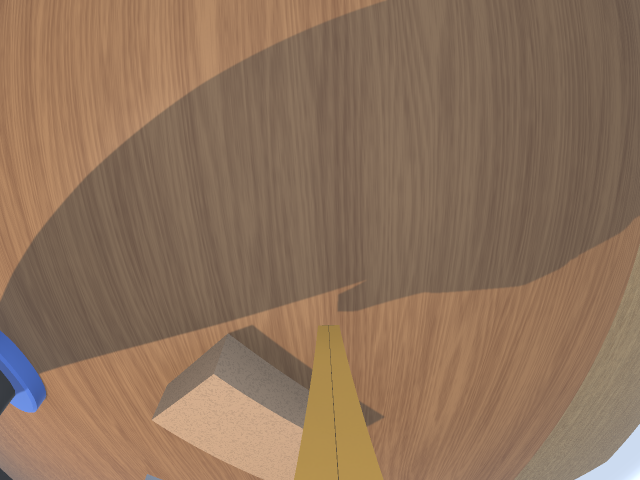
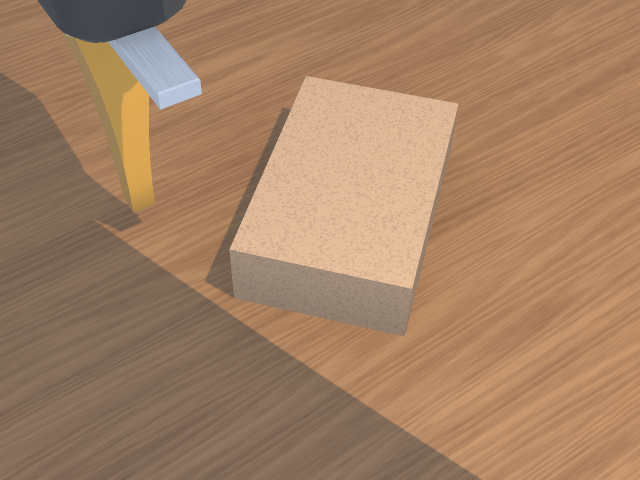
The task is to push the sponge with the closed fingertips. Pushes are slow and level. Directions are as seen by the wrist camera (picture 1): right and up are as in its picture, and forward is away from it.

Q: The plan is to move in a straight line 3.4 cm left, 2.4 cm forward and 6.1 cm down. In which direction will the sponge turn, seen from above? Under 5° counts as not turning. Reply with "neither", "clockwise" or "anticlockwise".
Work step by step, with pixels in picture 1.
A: The push goes from (328, 331) to (265, 420).
In picture 1, it goes mostly down.
The center of mass is at (260, 426).
The push's line passes through the center of mass.
Pushing down, through the center of mass, slides it with almost no turn.
Answer: neither
